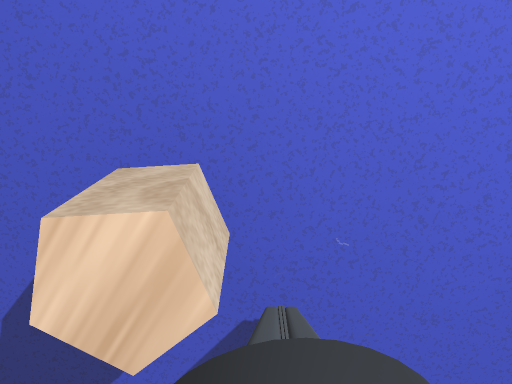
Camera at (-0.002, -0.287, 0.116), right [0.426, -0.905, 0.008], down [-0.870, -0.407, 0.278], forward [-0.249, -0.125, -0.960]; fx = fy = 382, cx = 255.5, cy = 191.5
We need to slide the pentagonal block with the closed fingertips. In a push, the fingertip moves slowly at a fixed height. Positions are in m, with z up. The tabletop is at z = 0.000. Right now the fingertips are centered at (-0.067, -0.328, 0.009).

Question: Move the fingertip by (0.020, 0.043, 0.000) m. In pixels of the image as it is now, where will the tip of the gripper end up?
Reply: (179, 222)

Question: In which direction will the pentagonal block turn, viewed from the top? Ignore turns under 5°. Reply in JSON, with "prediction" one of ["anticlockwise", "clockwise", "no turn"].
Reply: {"prediction": "anticlockwise"}

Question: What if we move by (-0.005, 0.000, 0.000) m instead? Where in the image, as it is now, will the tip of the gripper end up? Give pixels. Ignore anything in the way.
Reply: (274, 338)
